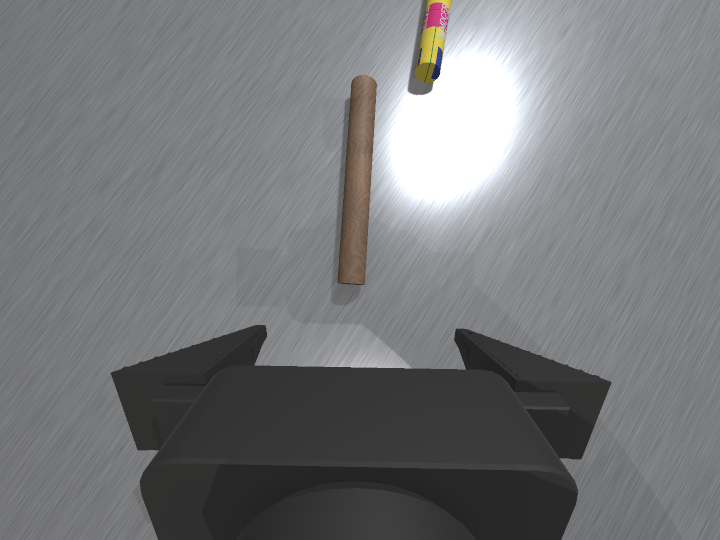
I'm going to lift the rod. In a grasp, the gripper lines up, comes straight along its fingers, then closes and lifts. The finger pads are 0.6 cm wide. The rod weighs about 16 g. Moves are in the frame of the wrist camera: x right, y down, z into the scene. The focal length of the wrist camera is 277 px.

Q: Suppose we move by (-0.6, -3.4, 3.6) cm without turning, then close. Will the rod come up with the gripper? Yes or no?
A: Yes

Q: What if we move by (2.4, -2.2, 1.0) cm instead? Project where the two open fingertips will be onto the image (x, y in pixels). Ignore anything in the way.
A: (323, 281) and (497, 284)

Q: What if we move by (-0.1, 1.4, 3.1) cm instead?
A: (283, 344) and (435, 347)
